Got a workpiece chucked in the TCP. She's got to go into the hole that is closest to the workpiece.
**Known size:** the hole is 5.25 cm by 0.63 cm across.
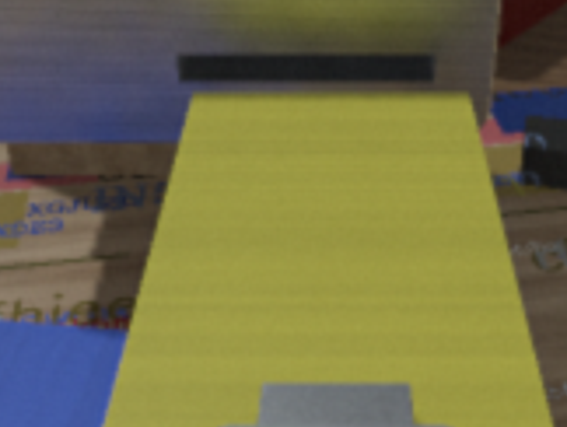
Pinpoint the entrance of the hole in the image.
(306, 68)

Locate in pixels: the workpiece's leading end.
(331, 106)

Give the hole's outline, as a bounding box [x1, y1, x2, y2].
[176, 55, 436, 82]

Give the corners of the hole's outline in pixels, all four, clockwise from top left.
(176, 55), (436, 55), (434, 82), (178, 82)

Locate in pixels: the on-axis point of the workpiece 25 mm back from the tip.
(330, 183)

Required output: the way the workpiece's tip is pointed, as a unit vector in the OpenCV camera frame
[0.00, -0.48, 0.88]

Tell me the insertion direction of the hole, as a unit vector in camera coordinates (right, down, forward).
[0.00, -0.48, 0.88]

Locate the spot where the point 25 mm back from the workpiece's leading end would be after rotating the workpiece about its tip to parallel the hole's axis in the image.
(330, 183)

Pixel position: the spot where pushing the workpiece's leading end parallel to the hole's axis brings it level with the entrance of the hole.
(331, 69)

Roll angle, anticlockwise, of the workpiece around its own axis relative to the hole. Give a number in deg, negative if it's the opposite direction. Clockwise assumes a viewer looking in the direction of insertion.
0

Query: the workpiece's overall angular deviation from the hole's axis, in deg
0°
